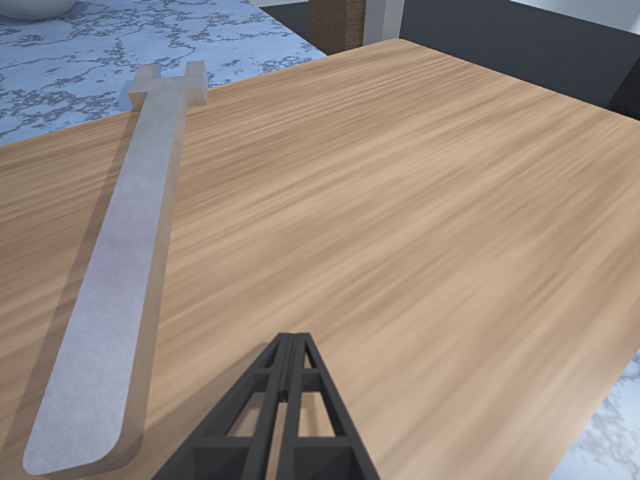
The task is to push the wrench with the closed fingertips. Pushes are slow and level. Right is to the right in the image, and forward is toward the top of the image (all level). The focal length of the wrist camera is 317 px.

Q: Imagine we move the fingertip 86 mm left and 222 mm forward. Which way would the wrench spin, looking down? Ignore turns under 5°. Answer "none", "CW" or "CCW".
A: none

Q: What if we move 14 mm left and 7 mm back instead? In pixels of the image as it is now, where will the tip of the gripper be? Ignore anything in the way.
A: (253, 358)
